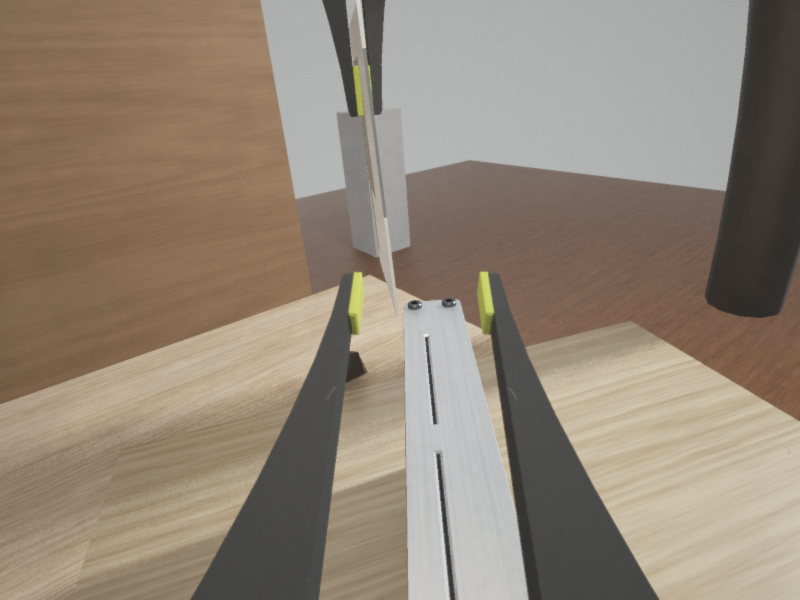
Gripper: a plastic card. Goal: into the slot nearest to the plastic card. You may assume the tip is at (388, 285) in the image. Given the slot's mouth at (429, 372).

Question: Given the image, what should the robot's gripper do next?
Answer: Twist the plastic card 8° clockwise, as seen from its tail end. Shift the plastic card 12.8 mm right and 17.3 mm to the near side. Then push it straight in.
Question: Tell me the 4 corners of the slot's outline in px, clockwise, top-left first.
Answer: (424, 336), (427, 336), (436, 420), (432, 421)
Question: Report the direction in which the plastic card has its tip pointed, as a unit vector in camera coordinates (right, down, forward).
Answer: [0.11, 0.90, 0.42]
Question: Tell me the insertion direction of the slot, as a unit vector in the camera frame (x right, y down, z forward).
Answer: [0.07, 0.90, 0.44]
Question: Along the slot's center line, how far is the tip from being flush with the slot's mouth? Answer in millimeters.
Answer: 28.2 mm
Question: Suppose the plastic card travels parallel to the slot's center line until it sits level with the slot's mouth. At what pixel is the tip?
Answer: (394, 350)
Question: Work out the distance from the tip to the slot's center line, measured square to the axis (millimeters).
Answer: 21.5
